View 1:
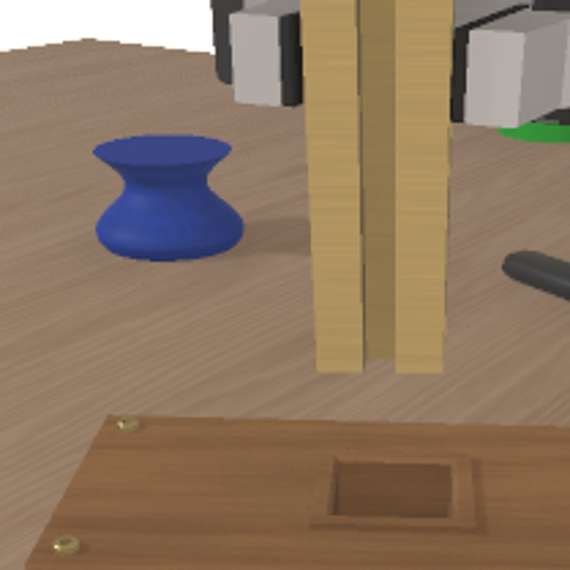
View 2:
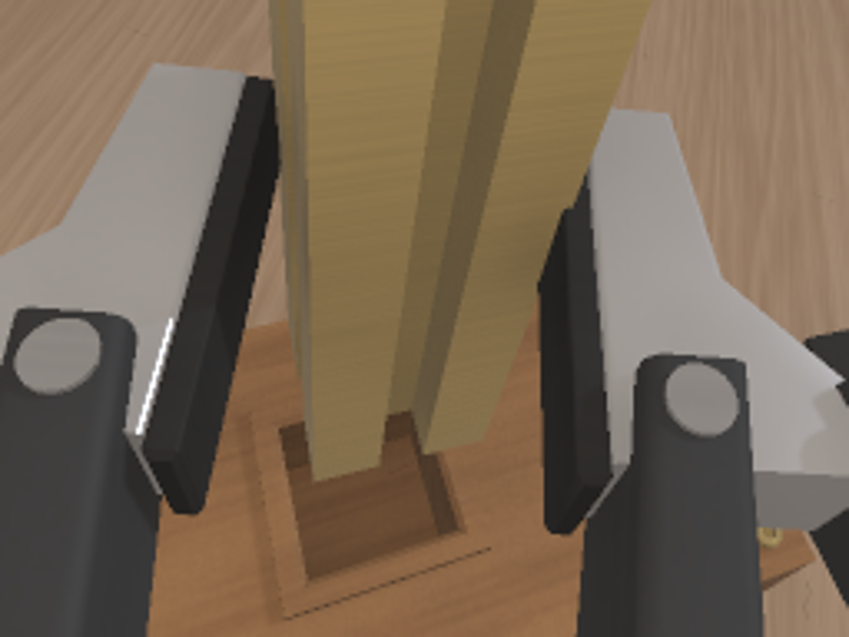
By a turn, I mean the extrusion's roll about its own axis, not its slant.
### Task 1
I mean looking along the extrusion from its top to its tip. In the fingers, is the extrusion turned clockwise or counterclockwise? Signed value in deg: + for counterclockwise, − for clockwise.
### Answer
18

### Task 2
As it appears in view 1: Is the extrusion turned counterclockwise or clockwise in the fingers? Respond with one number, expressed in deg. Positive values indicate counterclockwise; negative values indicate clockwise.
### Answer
18

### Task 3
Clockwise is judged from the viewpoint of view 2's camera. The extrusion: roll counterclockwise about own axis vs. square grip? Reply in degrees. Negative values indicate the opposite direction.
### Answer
18
